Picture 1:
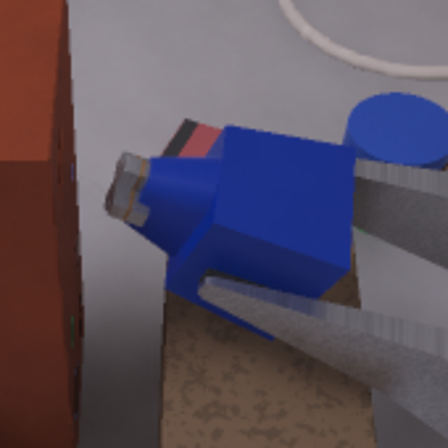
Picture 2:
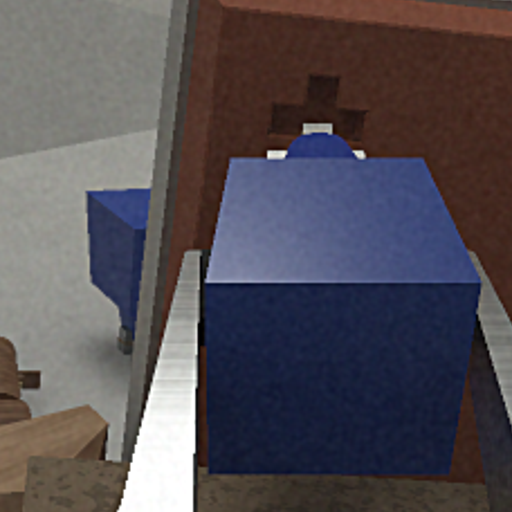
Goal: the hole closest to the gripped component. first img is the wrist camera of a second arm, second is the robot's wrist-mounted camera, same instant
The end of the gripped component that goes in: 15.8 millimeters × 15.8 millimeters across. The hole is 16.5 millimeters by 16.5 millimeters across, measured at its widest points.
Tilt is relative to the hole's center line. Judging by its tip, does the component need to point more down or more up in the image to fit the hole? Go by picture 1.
down
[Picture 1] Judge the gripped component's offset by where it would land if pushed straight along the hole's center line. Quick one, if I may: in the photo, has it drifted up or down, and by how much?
Down, 4.2 mm
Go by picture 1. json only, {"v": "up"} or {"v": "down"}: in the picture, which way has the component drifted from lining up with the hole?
{"v": "down"}
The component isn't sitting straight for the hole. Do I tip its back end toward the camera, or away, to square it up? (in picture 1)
Toward
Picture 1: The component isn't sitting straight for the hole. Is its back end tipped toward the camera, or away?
Away
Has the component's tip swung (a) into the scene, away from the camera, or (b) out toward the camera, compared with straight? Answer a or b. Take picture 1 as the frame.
b
